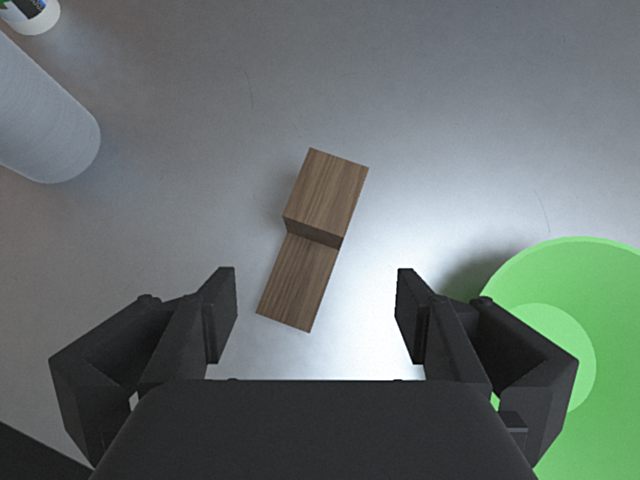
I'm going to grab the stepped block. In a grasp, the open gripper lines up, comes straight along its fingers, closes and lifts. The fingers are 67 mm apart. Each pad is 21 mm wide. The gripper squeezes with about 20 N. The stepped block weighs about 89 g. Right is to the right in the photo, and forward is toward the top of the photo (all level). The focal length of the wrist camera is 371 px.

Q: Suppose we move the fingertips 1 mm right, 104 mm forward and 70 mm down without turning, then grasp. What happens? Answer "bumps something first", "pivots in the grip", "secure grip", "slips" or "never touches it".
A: slips

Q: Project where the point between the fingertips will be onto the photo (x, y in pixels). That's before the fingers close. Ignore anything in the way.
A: (318, 143)
